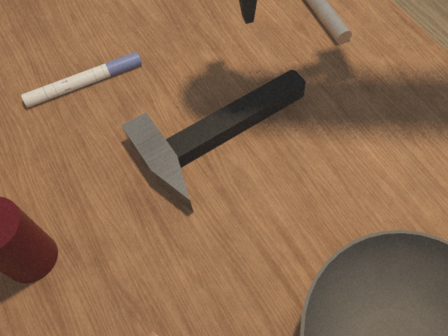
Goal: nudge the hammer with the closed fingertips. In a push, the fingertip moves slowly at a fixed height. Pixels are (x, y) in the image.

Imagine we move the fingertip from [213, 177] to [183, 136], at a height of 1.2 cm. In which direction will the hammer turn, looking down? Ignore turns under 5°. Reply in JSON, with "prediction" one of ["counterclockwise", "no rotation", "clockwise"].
{"prediction": "counterclockwise"}
